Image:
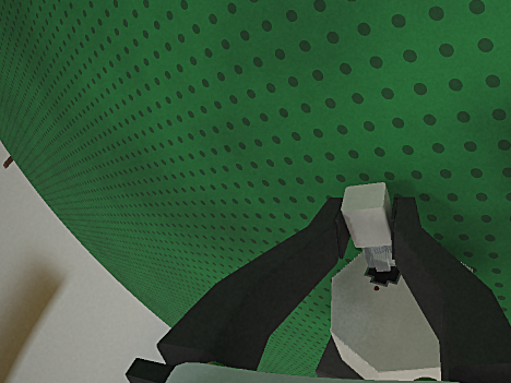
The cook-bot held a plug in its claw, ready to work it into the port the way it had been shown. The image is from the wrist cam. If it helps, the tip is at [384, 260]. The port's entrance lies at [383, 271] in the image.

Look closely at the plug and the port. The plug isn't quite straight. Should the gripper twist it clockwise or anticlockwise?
clockwise

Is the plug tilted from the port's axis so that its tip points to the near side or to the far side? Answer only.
near side

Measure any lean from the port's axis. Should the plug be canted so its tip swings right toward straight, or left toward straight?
Left
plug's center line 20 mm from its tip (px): [372, 224]
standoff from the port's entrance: 5.9 mm
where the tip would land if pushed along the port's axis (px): [385, 268]
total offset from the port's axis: 1.2 mm
